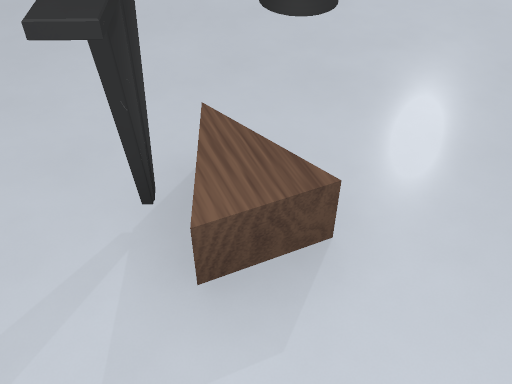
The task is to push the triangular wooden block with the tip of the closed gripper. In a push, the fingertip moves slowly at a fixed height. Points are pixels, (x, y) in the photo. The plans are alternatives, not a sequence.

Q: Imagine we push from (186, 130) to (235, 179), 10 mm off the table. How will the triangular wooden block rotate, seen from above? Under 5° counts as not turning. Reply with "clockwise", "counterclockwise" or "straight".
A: clockwise

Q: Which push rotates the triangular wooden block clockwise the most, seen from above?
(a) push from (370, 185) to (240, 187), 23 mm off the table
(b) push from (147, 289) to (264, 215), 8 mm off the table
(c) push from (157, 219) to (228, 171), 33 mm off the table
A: (a)

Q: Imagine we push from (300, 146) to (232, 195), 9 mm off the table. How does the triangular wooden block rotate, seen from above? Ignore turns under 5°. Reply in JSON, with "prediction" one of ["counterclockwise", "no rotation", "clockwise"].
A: {"prediction": "counterclockwise"}
